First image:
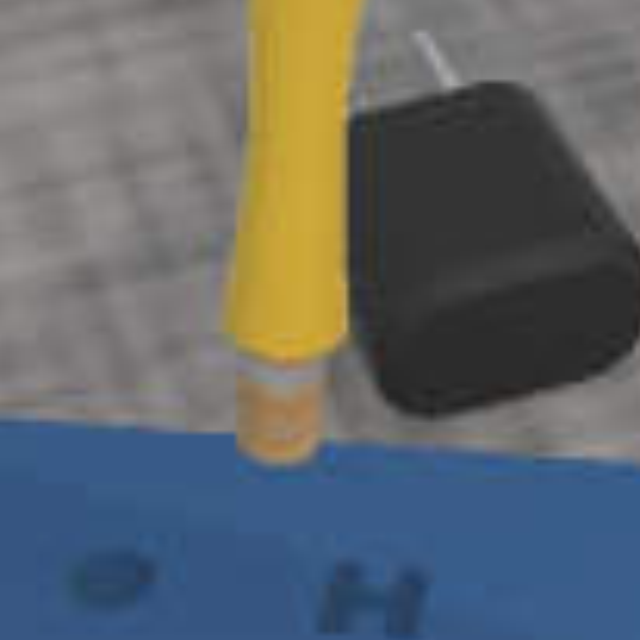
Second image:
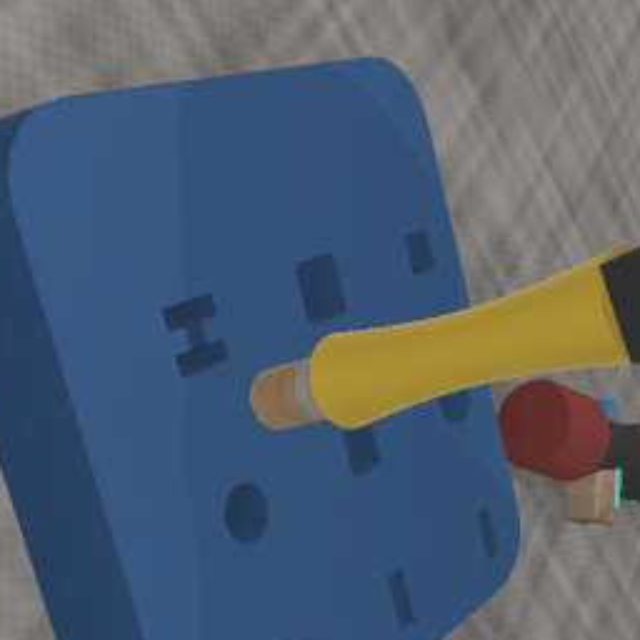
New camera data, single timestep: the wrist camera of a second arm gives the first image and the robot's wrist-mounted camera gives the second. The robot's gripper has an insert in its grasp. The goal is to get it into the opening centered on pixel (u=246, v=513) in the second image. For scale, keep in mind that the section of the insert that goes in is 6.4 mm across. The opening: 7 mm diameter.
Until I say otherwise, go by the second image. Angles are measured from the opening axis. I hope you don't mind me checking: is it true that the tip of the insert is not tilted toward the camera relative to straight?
Yes
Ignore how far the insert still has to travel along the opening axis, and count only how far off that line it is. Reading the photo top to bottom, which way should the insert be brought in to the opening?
Toward the bottom
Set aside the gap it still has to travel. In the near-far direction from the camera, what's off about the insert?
It's too near the camera.
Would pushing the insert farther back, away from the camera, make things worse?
No
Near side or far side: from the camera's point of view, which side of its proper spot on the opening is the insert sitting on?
Near side
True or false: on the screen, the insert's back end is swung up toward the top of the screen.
True
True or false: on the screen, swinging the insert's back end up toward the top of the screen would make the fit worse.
True
